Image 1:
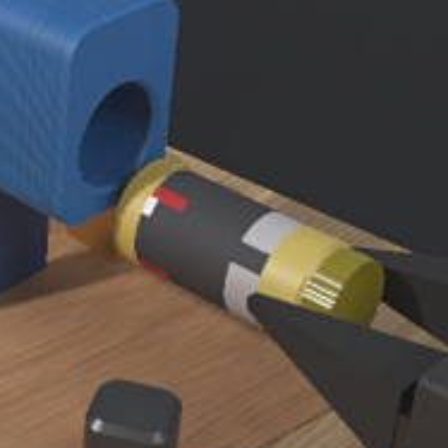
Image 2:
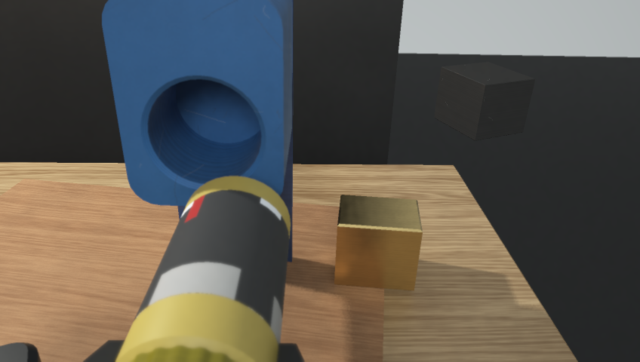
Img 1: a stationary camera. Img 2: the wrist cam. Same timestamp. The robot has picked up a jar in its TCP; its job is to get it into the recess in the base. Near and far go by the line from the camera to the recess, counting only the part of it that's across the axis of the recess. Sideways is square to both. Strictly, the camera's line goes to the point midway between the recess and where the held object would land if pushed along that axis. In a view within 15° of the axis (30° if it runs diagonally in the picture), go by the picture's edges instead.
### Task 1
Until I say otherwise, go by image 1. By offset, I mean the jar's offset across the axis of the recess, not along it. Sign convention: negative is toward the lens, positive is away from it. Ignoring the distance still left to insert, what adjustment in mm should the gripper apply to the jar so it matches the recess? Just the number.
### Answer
-30

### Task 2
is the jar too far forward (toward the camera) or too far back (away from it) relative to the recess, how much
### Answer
too far back, 30 mm

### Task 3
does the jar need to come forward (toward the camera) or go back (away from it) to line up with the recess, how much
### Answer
forward, 30 mm

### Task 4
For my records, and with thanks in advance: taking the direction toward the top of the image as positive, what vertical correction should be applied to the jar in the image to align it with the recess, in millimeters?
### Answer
+20 mm
